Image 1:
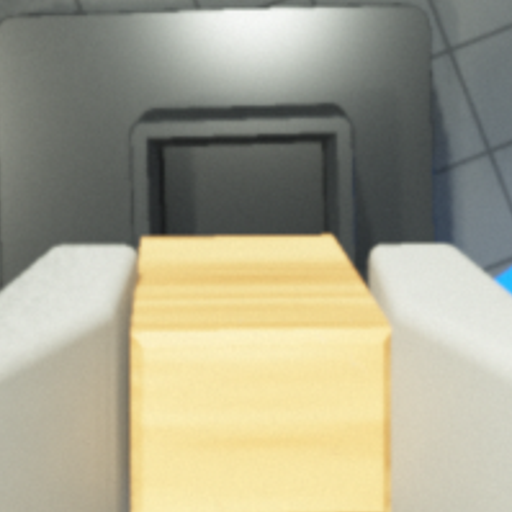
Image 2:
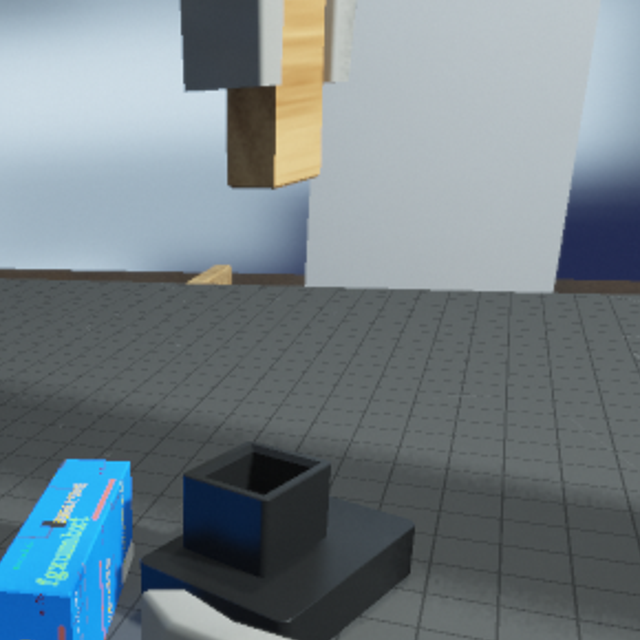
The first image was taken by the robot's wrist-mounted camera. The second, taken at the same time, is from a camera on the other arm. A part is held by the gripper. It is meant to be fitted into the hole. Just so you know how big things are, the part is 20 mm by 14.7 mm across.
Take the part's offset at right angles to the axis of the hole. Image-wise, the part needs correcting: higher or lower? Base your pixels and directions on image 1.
Lower
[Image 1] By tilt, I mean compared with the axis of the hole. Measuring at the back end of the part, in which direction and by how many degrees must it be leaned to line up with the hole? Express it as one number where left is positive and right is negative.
+3.1°
